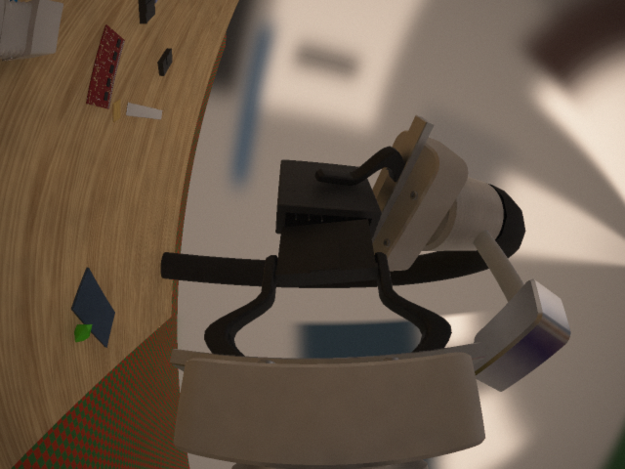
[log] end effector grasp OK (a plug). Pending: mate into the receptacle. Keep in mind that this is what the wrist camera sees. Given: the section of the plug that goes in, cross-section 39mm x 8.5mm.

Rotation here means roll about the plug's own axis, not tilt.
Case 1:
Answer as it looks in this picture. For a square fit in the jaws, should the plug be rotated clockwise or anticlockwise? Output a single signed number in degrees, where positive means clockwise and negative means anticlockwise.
+6
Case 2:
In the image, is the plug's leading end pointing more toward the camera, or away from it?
away
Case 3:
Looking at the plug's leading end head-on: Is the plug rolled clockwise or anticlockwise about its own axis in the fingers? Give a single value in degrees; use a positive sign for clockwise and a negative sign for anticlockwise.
+6
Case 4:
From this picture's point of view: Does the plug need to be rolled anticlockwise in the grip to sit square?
no
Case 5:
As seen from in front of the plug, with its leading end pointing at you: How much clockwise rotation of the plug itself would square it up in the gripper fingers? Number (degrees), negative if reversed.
-6
